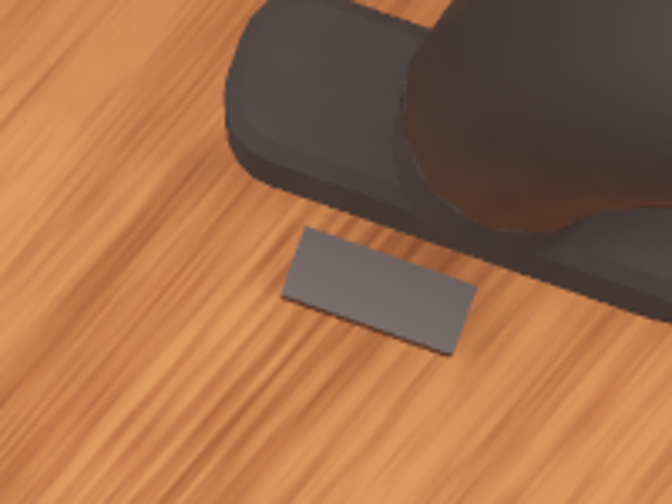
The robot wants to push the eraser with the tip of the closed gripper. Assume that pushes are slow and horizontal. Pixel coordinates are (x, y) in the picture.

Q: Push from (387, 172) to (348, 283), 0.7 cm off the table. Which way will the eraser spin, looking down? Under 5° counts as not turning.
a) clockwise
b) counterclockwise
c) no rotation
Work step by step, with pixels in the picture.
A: In the picture, it goes mostly down.
The center of mass is at (378, 292).
The push's line passes left of the center of mass.
Pushing down, left of the center of mass, turns it counterclockwise.
Answer: b
